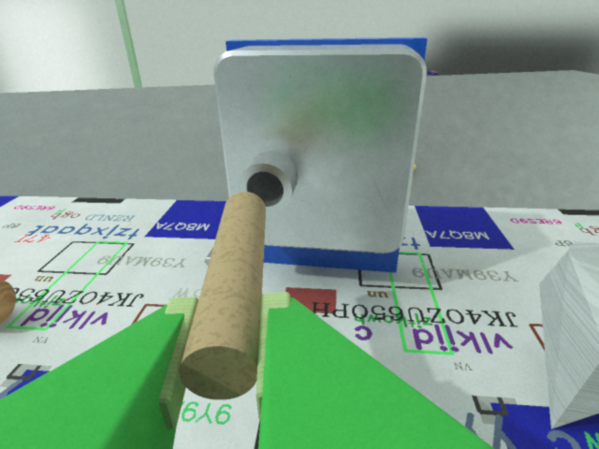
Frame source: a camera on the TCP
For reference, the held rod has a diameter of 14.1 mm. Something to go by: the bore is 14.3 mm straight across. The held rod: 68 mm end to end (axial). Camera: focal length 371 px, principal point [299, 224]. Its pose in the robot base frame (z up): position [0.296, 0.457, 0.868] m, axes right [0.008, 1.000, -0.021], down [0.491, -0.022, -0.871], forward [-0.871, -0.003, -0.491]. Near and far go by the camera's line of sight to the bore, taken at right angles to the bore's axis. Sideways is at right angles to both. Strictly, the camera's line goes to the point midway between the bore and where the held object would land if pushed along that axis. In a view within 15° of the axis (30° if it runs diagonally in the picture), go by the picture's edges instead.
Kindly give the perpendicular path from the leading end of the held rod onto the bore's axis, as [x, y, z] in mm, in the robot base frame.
[0.5, 3.2, 1.3]

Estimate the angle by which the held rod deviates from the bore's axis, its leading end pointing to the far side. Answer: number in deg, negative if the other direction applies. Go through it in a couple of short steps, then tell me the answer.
Leading end at [245, 210]
50 mm back along its center line: [229, 308]
If it were straight, that would be at [183, 311]
The difference has a component of 20.7 px to the near side
At about 3.14 px/mm, that's 20.7 / 3.14 = 6.6 mm
Its tail end leans asin(6.6 / 50) = 8° that way, so its leading end points to the far side
=> 8

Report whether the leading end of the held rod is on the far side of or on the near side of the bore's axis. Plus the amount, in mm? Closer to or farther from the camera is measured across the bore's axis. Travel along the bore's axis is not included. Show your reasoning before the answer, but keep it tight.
Leading end at [245, 210], bore at [264, 189]
Gap along the axis ≈ 15.3 mm
Pushed straight in, it lands at [256, 192]
Its miss has a component of 6.5 px to the far side
Scale that way ≈ 2.34 px/mm
Offset = 6.5 / 2.34 = 2.8 mm
=> far side, 2.8 mm

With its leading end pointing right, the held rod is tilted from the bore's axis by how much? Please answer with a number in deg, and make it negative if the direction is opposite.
-10

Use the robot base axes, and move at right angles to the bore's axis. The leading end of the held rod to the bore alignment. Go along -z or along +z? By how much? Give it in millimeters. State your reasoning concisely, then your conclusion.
Move right ≈ 2.1 mm, along [0.14, 0.84, -0.53]
Move to the far side ≈ -2.8 mm, along [-0.09, -0.52, -0.85]
z: 2.1 × -0.53 + -2.8 × -0.85 = 1.3 mm
=> +z, 1.3 mm

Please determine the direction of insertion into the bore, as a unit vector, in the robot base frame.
[-0.99, 0.16, 0.00]

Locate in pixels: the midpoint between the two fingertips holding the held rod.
[231, 307]

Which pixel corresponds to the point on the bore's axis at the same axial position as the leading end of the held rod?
[254, 207]
